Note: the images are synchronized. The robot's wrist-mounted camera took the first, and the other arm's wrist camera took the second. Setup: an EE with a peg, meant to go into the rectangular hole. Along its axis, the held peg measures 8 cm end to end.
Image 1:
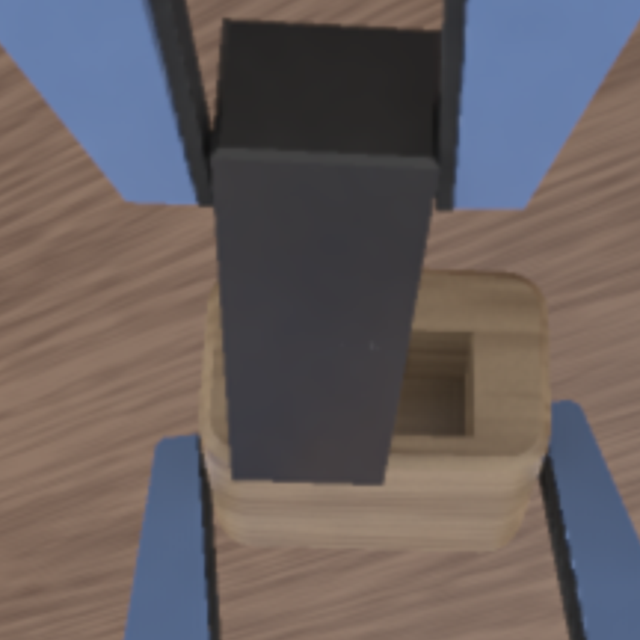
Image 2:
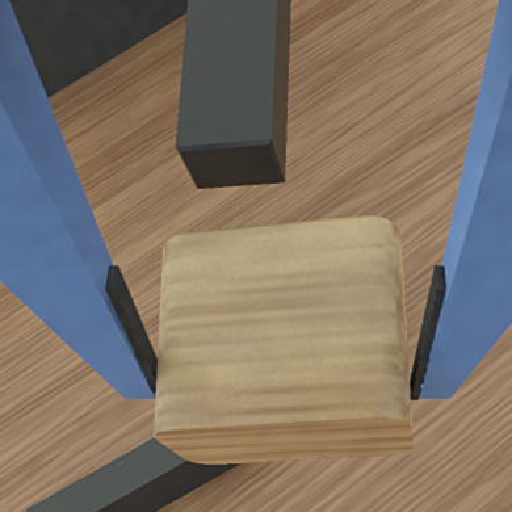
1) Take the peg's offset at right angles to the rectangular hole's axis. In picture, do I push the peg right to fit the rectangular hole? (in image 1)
Yes
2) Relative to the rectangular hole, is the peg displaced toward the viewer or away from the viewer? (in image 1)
Toward the viewer
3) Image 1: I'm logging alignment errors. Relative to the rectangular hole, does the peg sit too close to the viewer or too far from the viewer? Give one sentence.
It sits too close to the viewer.
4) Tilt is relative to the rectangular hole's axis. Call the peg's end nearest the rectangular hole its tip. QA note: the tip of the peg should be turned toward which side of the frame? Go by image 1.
Right
